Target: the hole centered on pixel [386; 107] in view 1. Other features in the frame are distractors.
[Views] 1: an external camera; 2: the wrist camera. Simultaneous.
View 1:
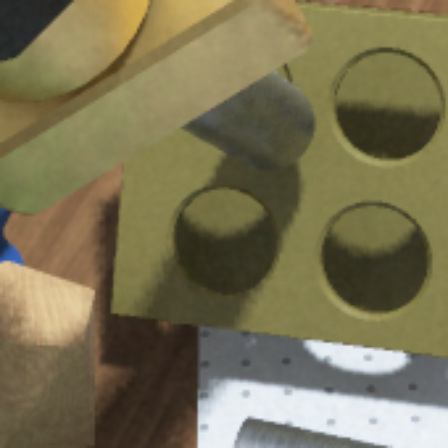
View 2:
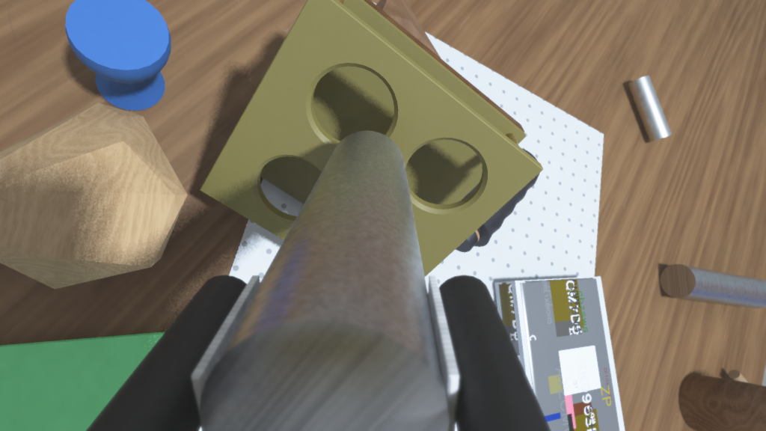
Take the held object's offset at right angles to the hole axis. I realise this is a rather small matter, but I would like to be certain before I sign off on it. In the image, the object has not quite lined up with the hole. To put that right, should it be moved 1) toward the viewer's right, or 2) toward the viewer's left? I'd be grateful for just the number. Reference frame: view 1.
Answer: 1
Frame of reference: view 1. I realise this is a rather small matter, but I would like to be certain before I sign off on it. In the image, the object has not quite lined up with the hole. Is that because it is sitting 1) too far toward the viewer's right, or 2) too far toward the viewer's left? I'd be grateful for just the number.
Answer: 2
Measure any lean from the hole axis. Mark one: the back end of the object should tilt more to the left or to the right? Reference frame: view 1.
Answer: right
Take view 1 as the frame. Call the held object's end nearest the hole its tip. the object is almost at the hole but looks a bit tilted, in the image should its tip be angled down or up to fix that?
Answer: its tip should be angled up.
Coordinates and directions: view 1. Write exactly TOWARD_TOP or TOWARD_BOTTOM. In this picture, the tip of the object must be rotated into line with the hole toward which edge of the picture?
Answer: TOWARD_TOP
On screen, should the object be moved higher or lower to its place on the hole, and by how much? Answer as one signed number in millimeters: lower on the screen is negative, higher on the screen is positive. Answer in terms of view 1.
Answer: +4.4 mm
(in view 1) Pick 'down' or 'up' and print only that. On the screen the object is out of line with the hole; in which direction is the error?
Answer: down
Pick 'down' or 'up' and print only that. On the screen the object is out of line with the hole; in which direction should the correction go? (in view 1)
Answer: up
